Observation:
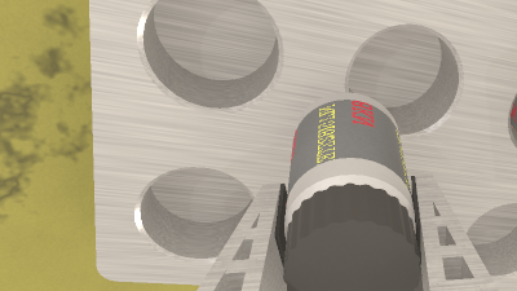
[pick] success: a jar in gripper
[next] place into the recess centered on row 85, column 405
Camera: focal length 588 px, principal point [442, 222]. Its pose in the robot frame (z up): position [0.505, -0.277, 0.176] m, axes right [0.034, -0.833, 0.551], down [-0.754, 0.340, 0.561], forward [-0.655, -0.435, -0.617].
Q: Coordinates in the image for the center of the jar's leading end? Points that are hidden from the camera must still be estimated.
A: [347, 137]

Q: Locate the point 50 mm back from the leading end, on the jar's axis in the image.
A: [352, 260]

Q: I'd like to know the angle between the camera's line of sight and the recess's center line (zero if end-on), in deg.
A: 25.1 degrees

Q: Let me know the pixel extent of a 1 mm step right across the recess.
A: 3.7

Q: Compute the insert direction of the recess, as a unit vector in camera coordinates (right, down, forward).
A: [-0.26, -0.57, 0.78]

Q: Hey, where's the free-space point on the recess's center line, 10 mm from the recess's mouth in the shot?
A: [413, 100]

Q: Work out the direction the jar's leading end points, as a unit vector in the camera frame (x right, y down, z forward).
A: [-0.15, -0.59, 0.79]

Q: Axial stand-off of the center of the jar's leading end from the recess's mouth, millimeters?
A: 10.4 mm

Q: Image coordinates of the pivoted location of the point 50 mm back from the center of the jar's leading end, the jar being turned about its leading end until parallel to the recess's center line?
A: [380, 254]

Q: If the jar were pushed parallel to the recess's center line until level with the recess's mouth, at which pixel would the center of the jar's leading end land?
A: [342, 120]

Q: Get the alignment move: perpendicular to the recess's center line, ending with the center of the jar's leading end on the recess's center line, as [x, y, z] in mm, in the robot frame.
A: [8.3, -17.3, 5.0]

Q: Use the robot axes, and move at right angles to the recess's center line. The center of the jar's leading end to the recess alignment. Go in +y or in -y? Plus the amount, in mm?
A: -y, 17.3 mm

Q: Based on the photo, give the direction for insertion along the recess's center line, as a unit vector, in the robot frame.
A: [-0.10, -0.32, -0.94]

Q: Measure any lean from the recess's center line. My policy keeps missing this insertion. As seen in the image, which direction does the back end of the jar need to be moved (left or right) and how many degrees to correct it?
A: Right, 6.2 degrees

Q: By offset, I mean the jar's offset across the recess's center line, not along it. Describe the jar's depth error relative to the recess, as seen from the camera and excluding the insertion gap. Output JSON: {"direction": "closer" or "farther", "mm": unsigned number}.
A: {"direction": "farther", "mm": 2.6}

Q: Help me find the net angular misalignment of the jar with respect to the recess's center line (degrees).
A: 6.3 degrees
